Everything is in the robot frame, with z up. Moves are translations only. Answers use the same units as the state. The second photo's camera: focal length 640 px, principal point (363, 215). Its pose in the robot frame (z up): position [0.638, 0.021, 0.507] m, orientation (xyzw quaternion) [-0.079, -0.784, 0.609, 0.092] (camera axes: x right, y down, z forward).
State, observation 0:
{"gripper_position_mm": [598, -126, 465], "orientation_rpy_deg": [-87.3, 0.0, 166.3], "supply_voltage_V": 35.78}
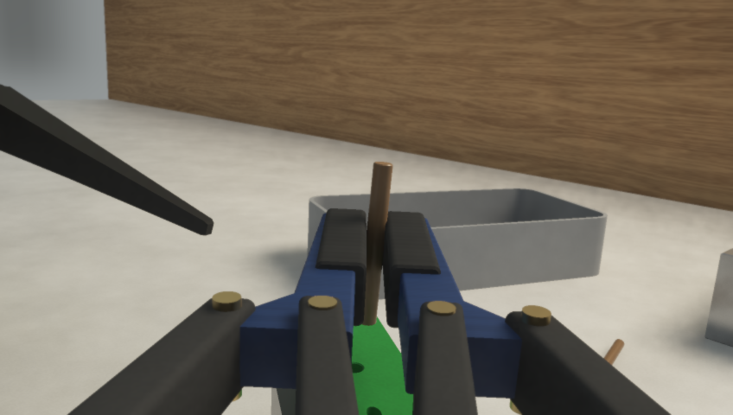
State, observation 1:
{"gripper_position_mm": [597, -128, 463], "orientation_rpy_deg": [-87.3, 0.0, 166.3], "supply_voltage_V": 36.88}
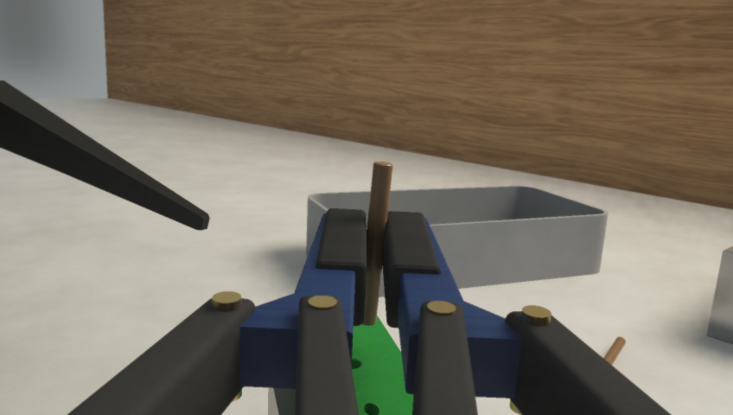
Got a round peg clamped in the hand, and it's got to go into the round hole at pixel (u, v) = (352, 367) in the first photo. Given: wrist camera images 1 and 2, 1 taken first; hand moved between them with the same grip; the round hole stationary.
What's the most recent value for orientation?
[-87.3, 0.0, 166.3]
